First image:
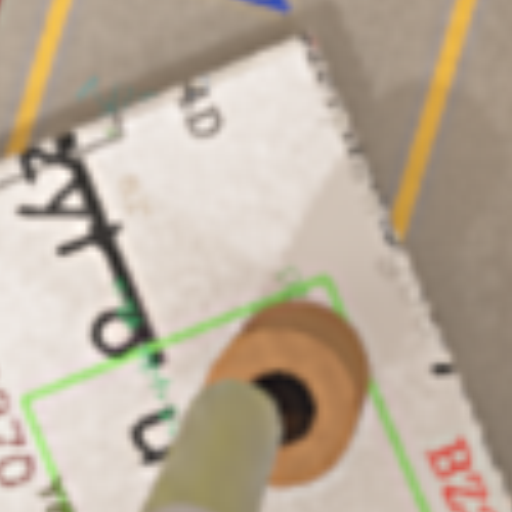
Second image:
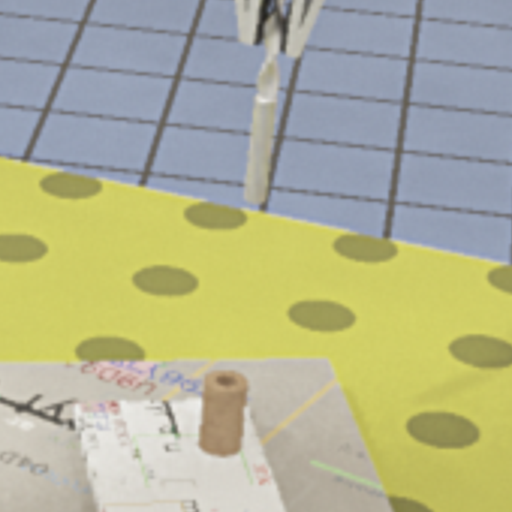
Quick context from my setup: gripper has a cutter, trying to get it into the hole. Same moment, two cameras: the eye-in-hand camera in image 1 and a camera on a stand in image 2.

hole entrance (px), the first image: [278, 408]
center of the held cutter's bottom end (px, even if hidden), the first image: [232, 426]
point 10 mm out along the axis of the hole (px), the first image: [266, 431]
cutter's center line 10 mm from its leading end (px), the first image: [217, 469]
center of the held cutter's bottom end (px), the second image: [254, 200]
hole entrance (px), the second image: [226, 380]
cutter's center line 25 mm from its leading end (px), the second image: [265, 108]
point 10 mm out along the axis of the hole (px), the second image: [229, 345]
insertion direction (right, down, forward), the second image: [-0.04, 0.86, 0.51]
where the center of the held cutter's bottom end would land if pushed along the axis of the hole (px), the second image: [237, 370]
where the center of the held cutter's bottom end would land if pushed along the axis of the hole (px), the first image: [299, 320]

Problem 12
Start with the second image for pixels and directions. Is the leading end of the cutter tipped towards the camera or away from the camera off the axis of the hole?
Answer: away

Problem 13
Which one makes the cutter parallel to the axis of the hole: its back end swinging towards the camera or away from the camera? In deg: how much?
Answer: 3° away

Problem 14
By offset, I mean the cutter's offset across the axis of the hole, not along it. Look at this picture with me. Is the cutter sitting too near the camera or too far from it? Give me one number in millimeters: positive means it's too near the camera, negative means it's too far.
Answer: -6 mm

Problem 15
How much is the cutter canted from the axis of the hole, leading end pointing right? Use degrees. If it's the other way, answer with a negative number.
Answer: -1

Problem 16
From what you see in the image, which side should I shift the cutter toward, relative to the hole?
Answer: The left

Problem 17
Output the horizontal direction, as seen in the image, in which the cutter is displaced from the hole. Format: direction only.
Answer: right
